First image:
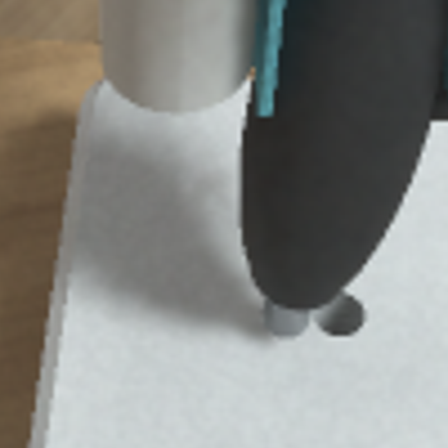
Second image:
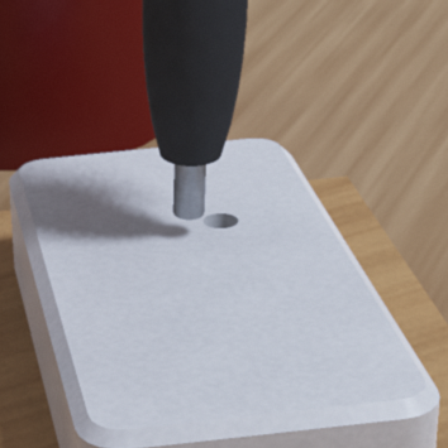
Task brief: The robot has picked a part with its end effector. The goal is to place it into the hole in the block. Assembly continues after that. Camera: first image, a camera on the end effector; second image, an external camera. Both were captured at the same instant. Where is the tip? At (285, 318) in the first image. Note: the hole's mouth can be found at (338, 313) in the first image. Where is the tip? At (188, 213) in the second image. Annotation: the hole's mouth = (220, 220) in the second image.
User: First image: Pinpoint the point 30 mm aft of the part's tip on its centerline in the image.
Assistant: (347, 75)
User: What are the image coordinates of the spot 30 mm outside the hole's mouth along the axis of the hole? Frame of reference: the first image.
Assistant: (398, 68)
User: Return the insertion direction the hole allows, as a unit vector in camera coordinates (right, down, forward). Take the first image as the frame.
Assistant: [0.07, 0.51, 0.86]
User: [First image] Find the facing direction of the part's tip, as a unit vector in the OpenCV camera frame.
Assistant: [0.04, 0.50, 0.87]
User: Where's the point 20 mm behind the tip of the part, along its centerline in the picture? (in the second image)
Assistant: (193, 45)
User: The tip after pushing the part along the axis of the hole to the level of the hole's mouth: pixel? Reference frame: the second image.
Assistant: (188, 233)
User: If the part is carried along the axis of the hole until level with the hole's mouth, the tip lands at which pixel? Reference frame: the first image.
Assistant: (282, 335)
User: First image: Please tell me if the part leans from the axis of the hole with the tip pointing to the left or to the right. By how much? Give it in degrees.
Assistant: left, 2°
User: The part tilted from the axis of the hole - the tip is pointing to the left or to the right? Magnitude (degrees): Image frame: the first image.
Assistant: left, 2°
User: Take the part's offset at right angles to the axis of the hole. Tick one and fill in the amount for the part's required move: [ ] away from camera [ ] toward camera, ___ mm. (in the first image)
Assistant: Away from camera, 3 mm
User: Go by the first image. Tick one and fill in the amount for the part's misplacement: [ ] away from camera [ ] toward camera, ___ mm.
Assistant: Toward camera, 3 mm
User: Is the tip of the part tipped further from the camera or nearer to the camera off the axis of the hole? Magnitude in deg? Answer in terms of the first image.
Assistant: further, 1°
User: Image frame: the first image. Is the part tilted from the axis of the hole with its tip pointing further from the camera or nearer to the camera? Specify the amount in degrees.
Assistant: further, 1°
